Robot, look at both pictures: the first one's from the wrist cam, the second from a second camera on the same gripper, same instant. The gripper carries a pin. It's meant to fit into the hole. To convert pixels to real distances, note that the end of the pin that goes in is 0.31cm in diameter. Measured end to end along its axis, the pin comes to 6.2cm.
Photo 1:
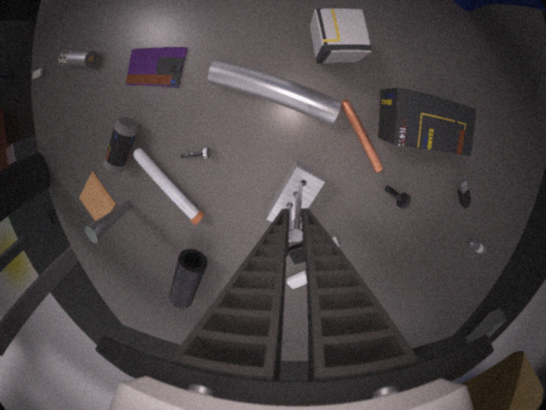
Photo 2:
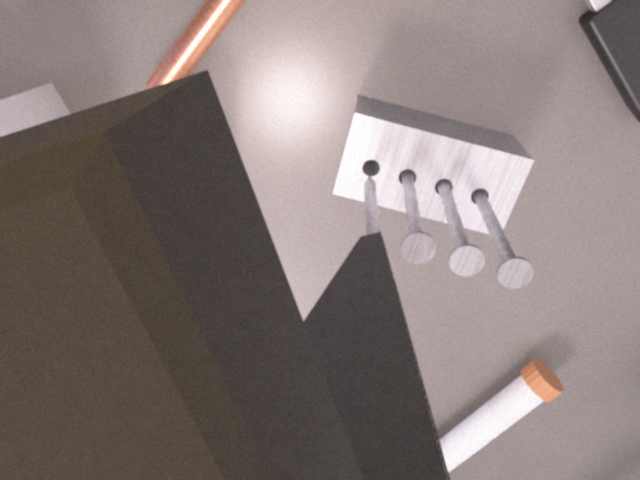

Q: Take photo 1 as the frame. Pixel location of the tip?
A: (300, 182)

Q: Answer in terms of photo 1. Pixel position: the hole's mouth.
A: (303, 182)

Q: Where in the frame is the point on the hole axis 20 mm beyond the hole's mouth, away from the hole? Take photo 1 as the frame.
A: (305, 194)

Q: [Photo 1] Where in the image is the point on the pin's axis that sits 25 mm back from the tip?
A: (299, 197)

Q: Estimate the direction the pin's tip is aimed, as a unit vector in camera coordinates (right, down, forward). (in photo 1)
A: [0.16, -0.45, 0.88]

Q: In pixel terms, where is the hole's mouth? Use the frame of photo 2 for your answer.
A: (371, 168)

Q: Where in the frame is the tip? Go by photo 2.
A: (369, 176)

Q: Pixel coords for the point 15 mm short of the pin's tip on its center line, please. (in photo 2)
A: (370, 201)

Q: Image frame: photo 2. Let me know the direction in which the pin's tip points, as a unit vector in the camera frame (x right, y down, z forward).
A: [0.06, -0.50, 0.86]

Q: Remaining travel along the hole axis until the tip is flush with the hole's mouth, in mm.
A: 1.1 mm

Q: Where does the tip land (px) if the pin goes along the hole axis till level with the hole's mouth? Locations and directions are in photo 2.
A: (369, 175)

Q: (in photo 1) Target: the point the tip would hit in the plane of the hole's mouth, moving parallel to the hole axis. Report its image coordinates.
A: (300, 181)

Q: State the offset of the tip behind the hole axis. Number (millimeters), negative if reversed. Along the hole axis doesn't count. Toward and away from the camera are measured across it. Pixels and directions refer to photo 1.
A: -1.1

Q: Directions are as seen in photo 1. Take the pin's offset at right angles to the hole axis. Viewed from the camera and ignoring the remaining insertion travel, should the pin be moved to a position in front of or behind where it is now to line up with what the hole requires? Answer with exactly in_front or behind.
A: behind

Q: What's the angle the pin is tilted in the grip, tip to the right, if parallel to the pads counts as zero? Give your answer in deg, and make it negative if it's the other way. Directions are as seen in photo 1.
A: 4

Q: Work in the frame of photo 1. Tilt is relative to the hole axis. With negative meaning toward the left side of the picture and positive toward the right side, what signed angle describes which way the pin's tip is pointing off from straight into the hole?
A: +4°

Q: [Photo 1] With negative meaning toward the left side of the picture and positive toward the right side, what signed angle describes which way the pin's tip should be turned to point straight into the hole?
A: -4°

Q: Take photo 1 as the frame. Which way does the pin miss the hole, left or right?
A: left

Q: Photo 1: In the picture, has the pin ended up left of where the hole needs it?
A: Yes

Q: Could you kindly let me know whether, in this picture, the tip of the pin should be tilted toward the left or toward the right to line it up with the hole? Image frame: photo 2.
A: The tip should be tilted toward the right.

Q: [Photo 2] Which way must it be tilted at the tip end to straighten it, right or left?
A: right
